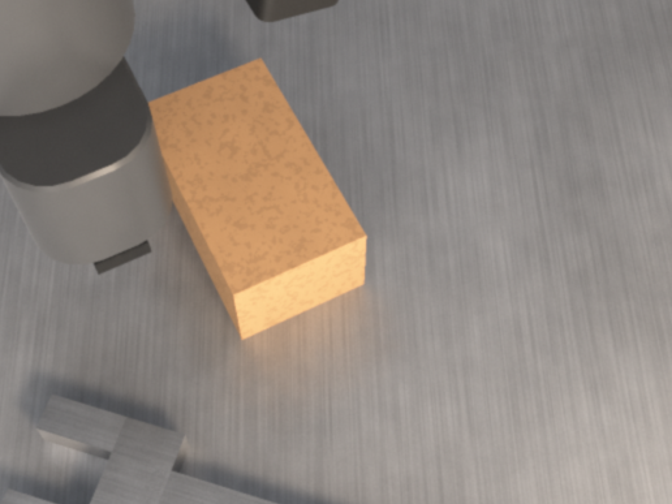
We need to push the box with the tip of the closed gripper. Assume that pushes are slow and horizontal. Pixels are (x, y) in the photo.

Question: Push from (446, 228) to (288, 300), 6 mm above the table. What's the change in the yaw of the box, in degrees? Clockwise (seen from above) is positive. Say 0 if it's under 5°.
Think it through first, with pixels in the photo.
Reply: In the photo, it goes mostly left.
The center of mass is at (251, 195). Projected to the push's height, it's at (253, 212).
The push's line passes below the center of mass.
Pushing left, below the center of mass, turns it clockwise.
Answer: 31
